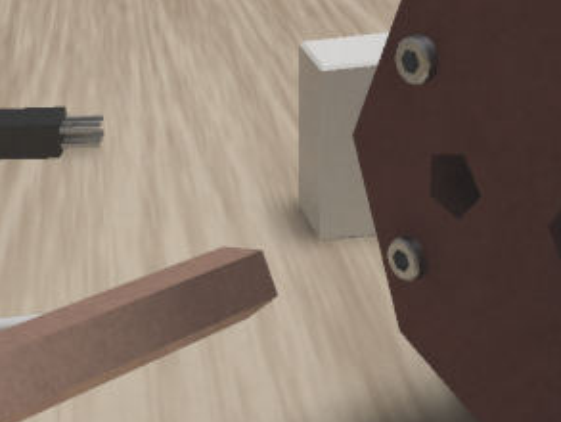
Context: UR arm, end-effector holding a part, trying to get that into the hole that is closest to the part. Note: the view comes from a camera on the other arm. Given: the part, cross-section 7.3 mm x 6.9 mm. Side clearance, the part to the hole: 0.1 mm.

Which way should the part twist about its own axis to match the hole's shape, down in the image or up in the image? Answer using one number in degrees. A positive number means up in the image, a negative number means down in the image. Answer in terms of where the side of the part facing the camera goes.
6

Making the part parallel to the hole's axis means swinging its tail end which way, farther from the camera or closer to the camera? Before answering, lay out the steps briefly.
If it were straight, the part would be seen about 60° from end-on
It's seen about 40° from end-on
Its tail end leans 60 - 40 = 20° closer to the camera, so its leading end points farther from the camera
Answer: Farther

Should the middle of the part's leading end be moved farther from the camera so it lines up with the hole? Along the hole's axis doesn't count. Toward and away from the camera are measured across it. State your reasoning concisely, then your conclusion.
Leading end at (246, 279), hole at (452, 184)
Gap along the axis ≈ 28.5 mm
Pushed straight in, it lands at (478, 202)
Its miss has a component of 18.5 px closer to the camera
Scale that way ≈ 6.69 px/mm
Offset = 18.5 / 6.69 = 2.8 mm
Answer: Yes

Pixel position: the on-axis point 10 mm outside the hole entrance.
(376, 208)

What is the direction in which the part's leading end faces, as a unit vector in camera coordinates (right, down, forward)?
[0.74, -0.23, 0.63]

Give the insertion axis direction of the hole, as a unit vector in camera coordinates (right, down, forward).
[0.91, -0.27, 0.31]
